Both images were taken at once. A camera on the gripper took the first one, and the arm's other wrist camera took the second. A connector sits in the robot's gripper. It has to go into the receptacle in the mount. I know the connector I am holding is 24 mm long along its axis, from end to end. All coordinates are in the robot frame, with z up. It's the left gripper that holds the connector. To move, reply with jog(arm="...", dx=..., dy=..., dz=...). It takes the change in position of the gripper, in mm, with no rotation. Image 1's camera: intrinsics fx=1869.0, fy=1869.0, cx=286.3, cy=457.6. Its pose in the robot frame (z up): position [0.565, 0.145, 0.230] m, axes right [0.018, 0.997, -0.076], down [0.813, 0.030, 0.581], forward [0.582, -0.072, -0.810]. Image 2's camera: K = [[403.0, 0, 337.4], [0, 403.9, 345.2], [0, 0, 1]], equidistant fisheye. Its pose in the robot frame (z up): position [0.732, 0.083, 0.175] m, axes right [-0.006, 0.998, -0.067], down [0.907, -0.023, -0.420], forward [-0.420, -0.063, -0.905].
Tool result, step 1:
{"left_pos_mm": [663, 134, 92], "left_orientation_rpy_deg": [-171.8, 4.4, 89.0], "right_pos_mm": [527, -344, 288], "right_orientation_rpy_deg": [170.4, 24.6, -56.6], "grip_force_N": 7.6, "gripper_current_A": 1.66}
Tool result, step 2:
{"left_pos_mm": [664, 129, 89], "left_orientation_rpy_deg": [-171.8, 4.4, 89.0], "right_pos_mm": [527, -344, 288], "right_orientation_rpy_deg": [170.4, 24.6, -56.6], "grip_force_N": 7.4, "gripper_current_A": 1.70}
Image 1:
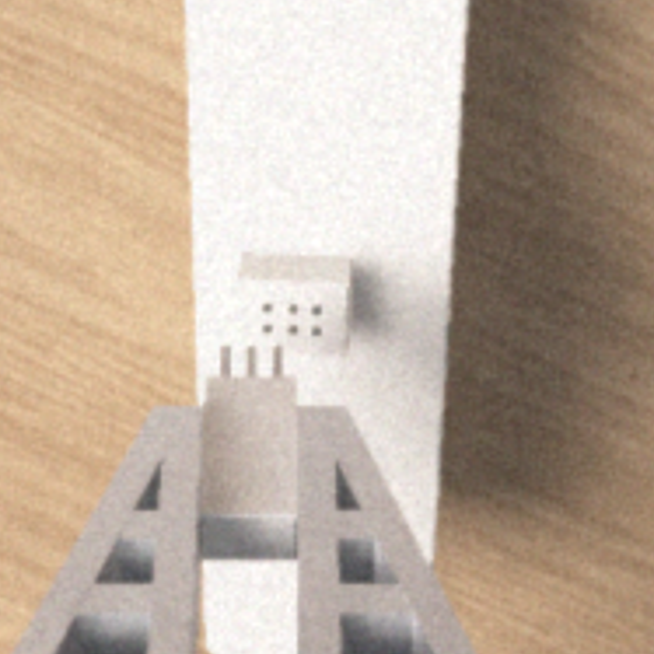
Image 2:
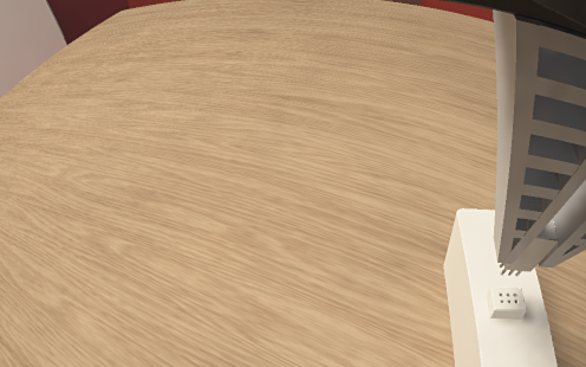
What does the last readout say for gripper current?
1.70 A
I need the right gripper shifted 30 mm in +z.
jog(arm="right", dx=0, dy=0, dz=30)
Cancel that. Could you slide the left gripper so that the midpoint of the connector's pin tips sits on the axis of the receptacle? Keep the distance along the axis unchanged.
jog(arm="left", dx=3, dy=3, dz=0)
